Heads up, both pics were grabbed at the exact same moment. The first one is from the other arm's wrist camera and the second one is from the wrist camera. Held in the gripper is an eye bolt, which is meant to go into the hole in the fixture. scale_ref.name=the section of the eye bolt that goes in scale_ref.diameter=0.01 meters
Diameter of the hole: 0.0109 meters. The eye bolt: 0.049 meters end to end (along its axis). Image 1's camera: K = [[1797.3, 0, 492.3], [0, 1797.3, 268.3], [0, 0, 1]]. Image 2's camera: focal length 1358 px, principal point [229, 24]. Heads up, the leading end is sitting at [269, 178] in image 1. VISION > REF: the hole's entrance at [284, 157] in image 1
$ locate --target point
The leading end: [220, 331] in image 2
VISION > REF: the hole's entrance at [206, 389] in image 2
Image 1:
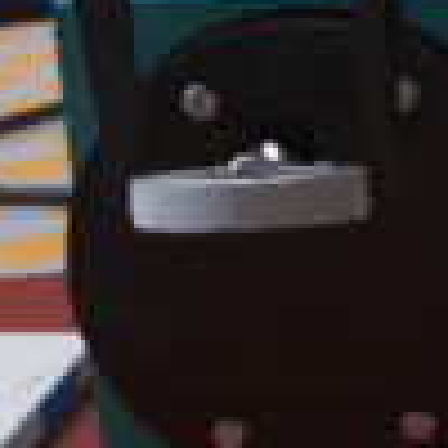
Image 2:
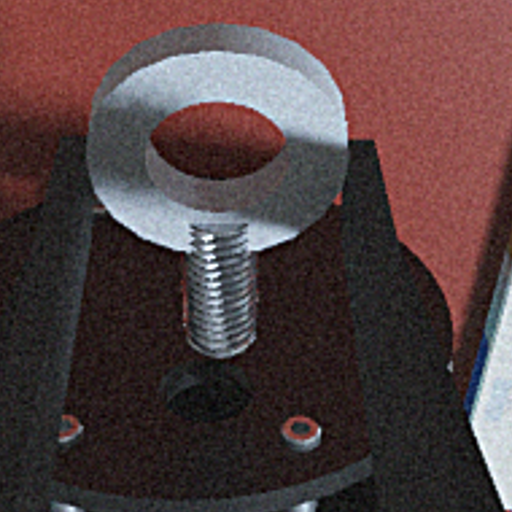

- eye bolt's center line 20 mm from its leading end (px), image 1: [258, 188]
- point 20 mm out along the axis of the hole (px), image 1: [274, 192]
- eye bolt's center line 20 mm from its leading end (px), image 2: [218, 221]
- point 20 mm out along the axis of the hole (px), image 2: [207, 266]
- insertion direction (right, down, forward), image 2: [-0.01, 0.92, 0.40]
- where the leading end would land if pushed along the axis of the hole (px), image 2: [219, 386]
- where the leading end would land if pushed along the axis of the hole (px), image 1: [273, 162]
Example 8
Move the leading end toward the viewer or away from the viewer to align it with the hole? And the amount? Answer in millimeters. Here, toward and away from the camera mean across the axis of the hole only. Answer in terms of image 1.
1 mm toward
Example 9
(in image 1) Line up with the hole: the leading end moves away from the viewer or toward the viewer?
toward
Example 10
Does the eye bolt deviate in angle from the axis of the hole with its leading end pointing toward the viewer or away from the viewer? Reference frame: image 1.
away
